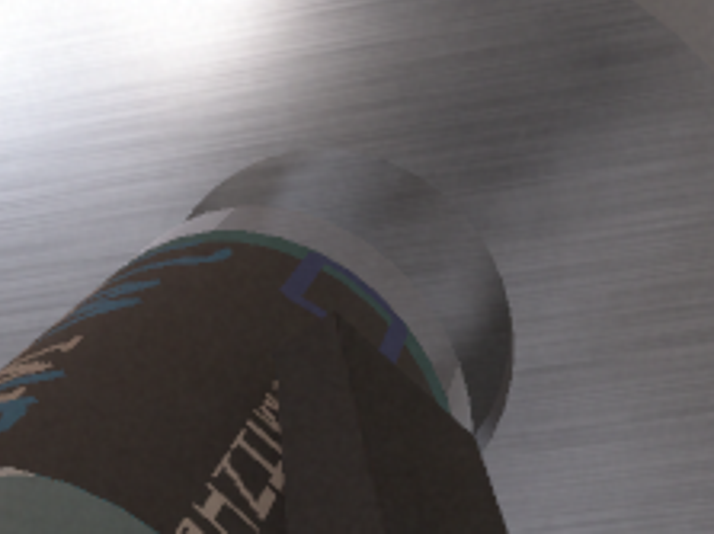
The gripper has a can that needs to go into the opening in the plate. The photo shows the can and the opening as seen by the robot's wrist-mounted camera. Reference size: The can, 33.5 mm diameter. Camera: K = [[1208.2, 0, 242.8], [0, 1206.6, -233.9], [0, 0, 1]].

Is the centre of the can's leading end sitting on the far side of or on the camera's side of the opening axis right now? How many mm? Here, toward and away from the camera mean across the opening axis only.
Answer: 3 mm to the camera's side
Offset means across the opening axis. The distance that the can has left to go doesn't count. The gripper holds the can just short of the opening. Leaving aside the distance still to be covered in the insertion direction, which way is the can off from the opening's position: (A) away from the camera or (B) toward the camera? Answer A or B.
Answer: B
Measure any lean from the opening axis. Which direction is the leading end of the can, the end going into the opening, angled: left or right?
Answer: right
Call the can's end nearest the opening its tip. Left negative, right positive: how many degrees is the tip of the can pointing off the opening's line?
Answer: 9°
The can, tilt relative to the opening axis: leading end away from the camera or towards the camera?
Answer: Towards
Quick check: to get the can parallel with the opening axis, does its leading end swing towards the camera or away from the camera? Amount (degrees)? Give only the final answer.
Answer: 5° away
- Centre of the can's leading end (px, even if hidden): (278, 399)
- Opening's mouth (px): (329, 334)
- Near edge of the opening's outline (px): (370, 155)
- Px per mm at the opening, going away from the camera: 9.6
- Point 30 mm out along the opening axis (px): (303, 465)
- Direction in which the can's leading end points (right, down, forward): [0.30, 0.06, 0.95]
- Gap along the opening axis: 27 mm
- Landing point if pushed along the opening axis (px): (305, 297)
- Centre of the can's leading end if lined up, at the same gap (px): (307, 447)
